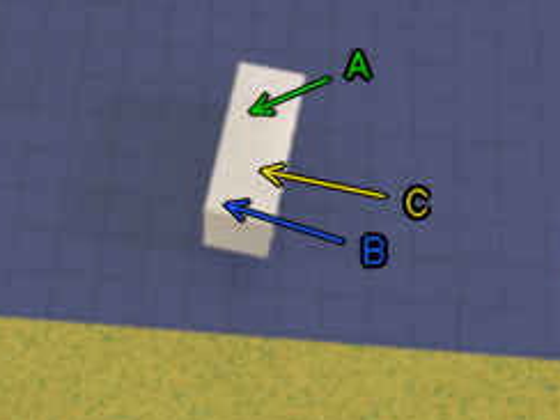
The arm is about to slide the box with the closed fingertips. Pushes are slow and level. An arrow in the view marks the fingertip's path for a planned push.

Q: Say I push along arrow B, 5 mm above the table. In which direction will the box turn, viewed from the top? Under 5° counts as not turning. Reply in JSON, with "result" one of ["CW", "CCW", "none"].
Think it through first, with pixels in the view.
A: The push goes from [342, 241] to [227, 205].
In the view, it goes mostly left.
The center of mass is at [253, 161]. Projected to the push's height, it's at [251, 174].
The push's line passes below the center of mass.
Pushing left, below the center of mass, turns it clockwise.
Answer: {"result": "CW"}
